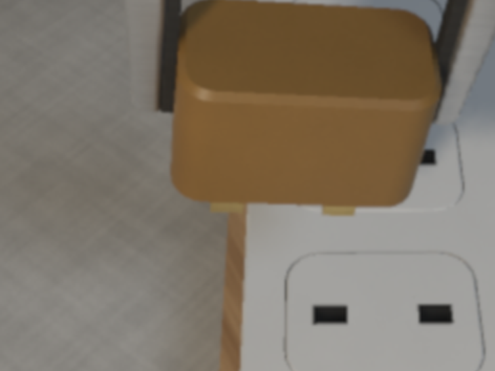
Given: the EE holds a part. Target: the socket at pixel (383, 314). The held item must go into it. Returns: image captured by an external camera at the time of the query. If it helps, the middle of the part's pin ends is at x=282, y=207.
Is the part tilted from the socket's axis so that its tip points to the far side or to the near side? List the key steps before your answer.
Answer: Tip at x=282, y=207
30 mm back along its center line: x=300, y=107
If it were straight, that would be at x=281, y=99
The difference has a component of 6.9 px to the near side
At about 3.93 px/mm, that's 6.9 / 3.93 = 1.8 mm
Its back end leans asin(1.8 / 30) = 3° that way, so its tip points to the far side
So: far side

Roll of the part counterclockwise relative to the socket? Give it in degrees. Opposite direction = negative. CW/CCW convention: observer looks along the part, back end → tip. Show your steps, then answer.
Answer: Across its tip, its midline runs from x=209, y=205 to x=353, y=209
Matched to the socket, that would run from x=210, y=202 to x=353, y=212
So it's rolled about 3° counterclockwise
So: 3

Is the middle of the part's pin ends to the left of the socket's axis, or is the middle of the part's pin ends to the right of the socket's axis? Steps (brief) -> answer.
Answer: Tip at x=282, y=207, socket at x=383, y=314
Gap along the axis ≈ 27.0 mm
Pushed straight in, it lands at x=282, y=290
Its miss has a component of 100.9 px left
Scale that way ≈ 4.76 px/mm
Offset = 100.9 / 4.76 = 21.2 mm
So: left

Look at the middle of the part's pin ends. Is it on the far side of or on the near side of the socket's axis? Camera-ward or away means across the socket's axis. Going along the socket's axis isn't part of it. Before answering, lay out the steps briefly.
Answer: Tip at x=282, y=207, socket at x=383, y=314
Gap along the axis ≈ 27.0 mm
Pushed straight in, it lands at x=282, y=290
Its miss has a component of 20.1 px to the far side
Scale that way ≈ 3.95 px/mm
Offset = 20.1 / 3.95 = 5.1 mm
So: far side

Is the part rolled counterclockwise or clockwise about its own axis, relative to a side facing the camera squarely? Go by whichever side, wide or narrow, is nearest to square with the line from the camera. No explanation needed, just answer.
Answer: counterclockwise

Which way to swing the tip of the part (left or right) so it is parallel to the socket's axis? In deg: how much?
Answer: right, 7 degrees

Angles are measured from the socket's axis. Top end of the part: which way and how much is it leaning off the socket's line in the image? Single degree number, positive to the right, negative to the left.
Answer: 7°
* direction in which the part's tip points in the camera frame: [-0.15, 0.70, 0.70]
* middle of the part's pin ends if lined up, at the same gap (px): x=389, y=231
